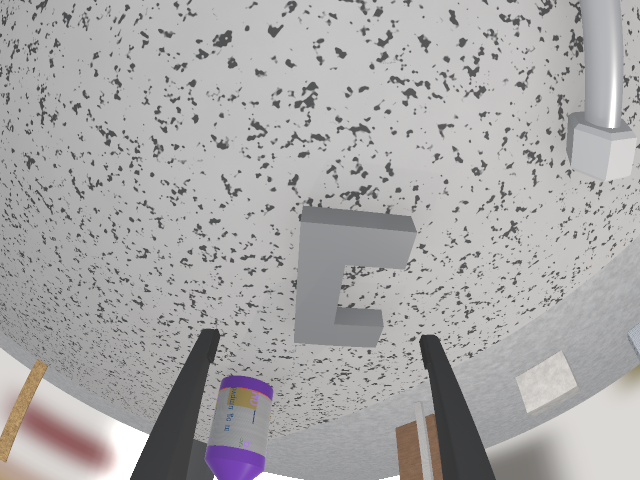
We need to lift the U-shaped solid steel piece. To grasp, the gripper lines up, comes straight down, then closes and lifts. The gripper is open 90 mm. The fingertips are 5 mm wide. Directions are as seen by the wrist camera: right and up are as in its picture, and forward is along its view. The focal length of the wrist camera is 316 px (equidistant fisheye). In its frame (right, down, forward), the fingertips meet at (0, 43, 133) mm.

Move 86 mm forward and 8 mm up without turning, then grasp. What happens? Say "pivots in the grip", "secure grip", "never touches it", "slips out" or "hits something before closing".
secure grip

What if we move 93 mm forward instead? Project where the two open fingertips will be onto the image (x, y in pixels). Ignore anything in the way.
(258, 296) and (381, 299)

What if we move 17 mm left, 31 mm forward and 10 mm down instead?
(209, 332) and (371, 340)

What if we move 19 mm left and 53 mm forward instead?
(217, 306) and (363, 312)

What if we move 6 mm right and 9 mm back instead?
(227, 338) and (439, 342)

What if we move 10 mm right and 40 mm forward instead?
(256, 313) and (415, 316)

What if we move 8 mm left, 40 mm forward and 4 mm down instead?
(227, 318) and (385, 323)

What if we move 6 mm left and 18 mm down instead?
(210, 367) and (404, 374)

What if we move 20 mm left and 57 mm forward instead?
(217, 305) and (360, 311)
